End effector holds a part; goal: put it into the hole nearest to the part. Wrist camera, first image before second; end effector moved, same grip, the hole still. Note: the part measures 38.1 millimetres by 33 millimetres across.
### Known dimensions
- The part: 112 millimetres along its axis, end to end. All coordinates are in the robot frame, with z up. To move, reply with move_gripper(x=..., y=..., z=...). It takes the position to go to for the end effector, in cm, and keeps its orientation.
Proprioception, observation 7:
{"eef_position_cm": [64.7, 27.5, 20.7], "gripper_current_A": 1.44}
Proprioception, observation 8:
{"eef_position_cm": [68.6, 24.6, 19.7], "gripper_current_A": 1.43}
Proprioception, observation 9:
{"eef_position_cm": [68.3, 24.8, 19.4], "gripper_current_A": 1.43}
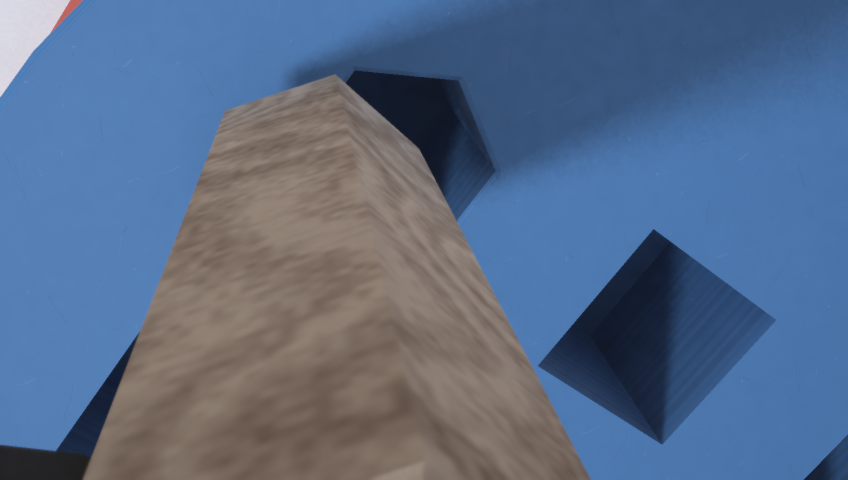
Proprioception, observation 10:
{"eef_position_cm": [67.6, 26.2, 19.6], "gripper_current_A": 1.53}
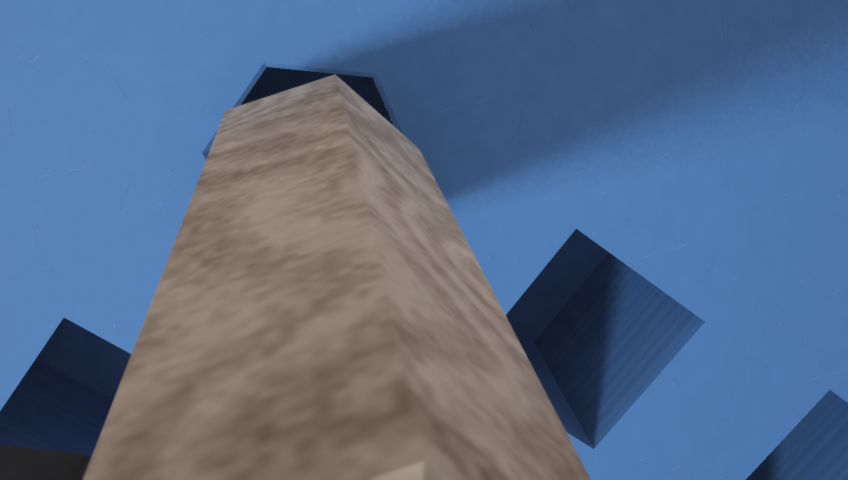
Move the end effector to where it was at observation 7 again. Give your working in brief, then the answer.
Now at [67.6, 26.2, 19.6]
Move by [-2.9, 1.3, 1.1]
x: 67.6 - 2.9 = 64.7
y: 26.2 + 1.3 = 27.5
z: 19.6 + 1.1 = 20.7
Answer: move_gripper(x=64.7, y=27.5, z=20.7)
